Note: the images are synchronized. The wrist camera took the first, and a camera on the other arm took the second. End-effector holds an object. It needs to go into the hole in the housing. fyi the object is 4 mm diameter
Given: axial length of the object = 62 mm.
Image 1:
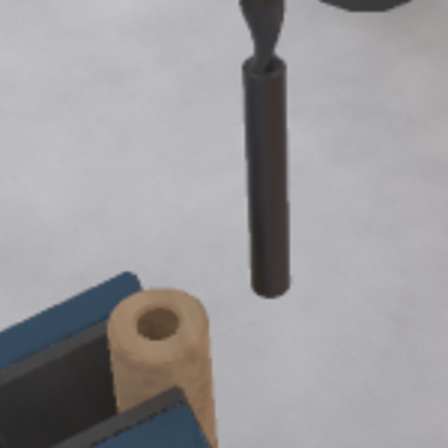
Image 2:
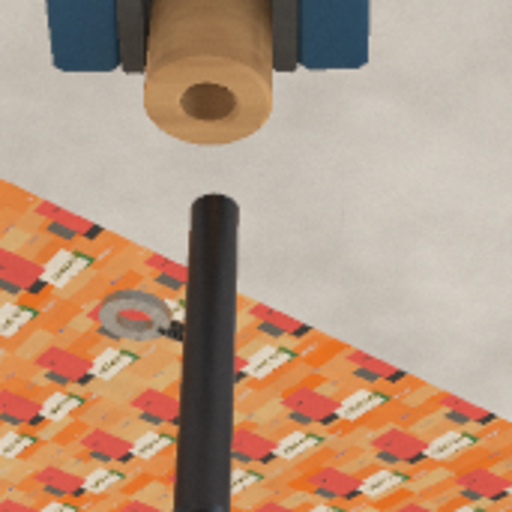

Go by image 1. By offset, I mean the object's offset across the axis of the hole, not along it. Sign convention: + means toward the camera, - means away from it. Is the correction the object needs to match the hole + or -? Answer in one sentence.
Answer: The correction is +.

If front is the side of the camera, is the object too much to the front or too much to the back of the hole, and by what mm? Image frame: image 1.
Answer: Too much to the back, 3.2 mm.

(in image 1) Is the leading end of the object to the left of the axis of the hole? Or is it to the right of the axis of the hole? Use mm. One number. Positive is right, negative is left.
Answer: 11.5

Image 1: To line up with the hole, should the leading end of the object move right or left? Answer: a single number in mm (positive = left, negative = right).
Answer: 11.5
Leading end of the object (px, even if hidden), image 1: (270, 287)
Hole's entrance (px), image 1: (157, 321)
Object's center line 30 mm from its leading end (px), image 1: (263, 42)
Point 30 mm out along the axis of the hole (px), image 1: (132, 73)
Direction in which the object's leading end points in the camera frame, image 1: [0.02, 0.85, 0.52]
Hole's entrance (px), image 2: (207, 105)
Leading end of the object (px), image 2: (215, 205)
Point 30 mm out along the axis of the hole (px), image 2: (190, 462)
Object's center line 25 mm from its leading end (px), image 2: (202, 484)
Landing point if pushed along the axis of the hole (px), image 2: (215, 203)
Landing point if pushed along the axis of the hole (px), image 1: (270, 288)
